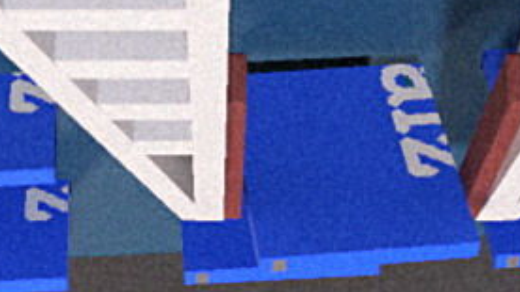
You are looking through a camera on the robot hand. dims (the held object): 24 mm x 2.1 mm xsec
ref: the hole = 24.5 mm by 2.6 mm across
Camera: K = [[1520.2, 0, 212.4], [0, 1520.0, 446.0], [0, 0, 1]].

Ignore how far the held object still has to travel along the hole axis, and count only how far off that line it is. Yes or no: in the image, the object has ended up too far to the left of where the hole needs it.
No
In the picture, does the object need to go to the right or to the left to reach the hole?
It needs to go to the left.
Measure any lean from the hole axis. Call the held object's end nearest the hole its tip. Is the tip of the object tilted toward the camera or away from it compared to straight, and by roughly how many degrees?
Toward the camera, 4°
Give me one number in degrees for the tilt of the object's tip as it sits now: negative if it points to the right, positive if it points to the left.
+3°
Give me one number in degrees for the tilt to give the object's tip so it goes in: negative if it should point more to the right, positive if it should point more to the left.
-3°
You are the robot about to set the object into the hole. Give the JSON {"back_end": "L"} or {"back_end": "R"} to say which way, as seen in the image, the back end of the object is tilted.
{"back_end": "R"}
